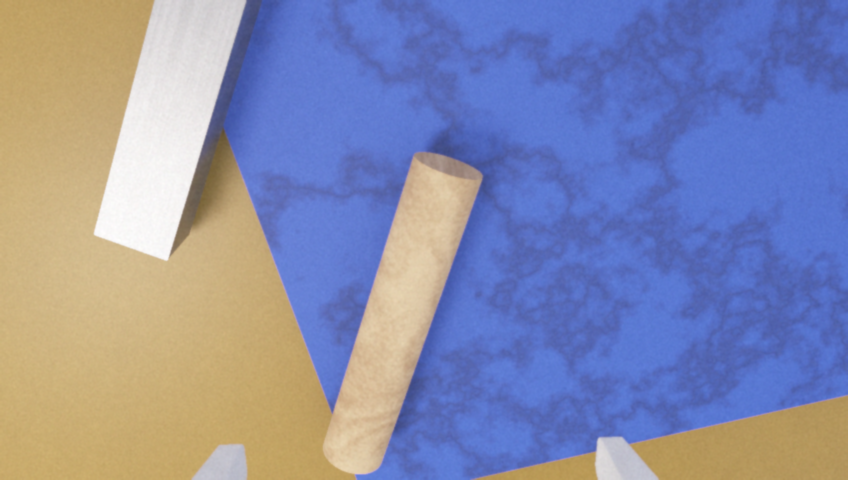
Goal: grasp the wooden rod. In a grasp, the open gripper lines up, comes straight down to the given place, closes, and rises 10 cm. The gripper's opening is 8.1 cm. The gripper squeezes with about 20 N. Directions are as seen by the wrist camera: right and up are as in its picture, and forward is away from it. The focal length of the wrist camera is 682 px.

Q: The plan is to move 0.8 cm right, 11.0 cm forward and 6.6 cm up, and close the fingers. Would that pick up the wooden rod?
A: No.

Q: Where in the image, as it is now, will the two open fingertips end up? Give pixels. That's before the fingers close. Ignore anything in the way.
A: (339, 199) and (545, 196)

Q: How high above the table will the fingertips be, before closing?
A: 2.6 cm

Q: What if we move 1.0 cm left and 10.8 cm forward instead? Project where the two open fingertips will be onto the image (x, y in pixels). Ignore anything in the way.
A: (293, 369) and (501, 365)

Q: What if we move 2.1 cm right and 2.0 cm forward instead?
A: (345, 433) and (655, 427)

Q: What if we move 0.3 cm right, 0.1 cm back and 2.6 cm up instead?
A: (255, 346) and (609, 340)

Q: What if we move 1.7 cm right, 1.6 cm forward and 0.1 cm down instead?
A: (327, 442) and (645, 436)

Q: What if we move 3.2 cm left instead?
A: (107, 458) and (459, 451)
